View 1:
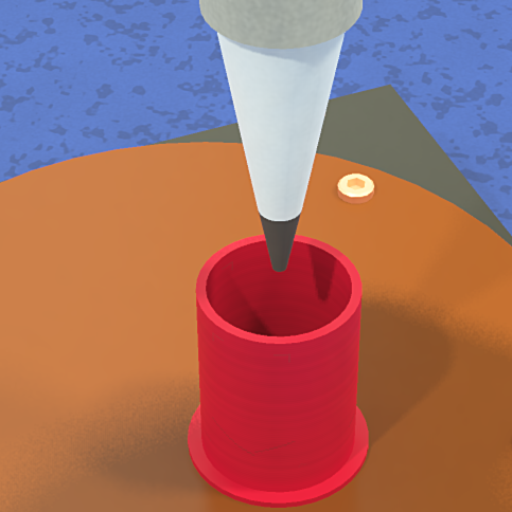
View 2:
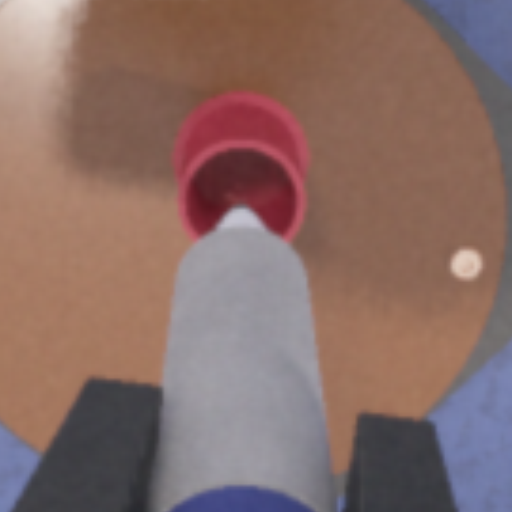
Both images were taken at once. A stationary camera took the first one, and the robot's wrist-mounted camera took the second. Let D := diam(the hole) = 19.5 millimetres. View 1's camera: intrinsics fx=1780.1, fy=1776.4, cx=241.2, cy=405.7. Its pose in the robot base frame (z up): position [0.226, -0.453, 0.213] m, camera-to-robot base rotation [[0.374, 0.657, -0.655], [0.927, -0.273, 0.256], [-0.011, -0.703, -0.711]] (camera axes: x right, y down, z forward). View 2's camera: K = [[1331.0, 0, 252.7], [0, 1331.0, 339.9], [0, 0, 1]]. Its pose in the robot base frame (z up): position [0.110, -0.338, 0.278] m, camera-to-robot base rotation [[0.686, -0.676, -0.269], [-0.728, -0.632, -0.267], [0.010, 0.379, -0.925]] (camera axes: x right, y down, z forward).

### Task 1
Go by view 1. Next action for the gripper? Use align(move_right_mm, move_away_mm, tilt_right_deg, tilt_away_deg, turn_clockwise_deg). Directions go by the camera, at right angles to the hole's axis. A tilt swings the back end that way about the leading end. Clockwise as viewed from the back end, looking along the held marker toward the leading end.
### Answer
align(-0.1, 0.0, 0, 0, 0)
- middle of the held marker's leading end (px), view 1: (279, 267)
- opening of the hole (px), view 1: (278, 286)
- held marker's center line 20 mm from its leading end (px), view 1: (280, 144)
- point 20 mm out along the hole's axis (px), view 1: (279, 166)
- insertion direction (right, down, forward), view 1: [0.01, 0.70, 0.71]
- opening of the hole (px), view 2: (241, 202)
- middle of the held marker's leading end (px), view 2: (241, 207)
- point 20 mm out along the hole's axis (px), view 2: (241, 238)
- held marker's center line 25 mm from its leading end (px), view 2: (241, 254)
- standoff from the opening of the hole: 3.5 mm
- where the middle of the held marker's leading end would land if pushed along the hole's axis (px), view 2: (241, 202)
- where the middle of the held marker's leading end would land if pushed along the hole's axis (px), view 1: (279, 286)
